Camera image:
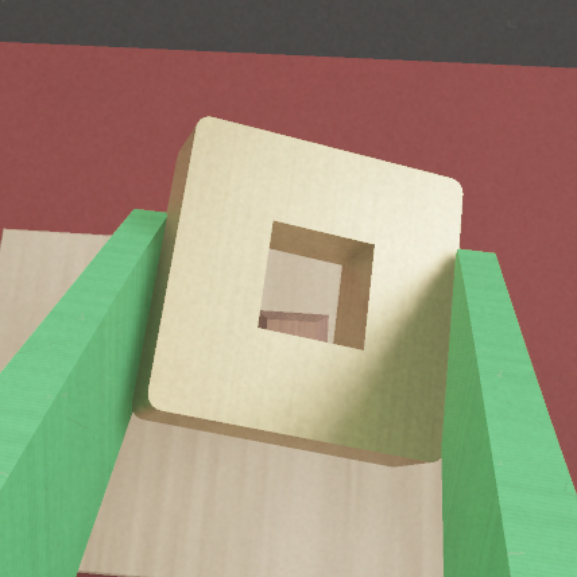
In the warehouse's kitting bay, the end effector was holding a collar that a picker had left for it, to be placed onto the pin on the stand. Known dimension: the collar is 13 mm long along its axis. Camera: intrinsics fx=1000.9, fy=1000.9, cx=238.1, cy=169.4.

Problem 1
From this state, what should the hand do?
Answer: Tilt the collar's upper end 19 deg left and 2 deg toward the top of the picture, pivoting on its lower end. Turn it 4 deg counterclockwise, as seen from its upper end. Move the collar 1.2 mm toward the bottom of the picture. Then guide it straight on.
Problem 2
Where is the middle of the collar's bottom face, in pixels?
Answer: (288, 303)
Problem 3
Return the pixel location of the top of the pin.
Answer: (290, 345)
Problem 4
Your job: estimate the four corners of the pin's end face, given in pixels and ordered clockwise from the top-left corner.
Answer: (267, 319), (317, 322), (314, 372), (263, 368)
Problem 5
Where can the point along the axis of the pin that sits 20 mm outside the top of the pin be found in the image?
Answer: (288, 318)
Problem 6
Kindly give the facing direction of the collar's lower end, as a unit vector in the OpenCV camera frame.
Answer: [-0.27, 0.32, 0.91]
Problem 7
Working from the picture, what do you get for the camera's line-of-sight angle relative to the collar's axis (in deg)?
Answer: 22
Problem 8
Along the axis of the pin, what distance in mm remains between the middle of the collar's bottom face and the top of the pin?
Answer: Unclear when looking along the axis: probably 22 to 40 mm. A look from the side would settle it.
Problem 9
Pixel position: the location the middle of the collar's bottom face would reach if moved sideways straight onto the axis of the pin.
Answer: (287, 311)
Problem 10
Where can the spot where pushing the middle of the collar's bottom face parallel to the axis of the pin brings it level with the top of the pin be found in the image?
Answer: (291, 338)
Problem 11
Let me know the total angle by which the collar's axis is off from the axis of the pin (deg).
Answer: 19
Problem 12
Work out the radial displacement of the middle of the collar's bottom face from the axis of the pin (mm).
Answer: 1.2
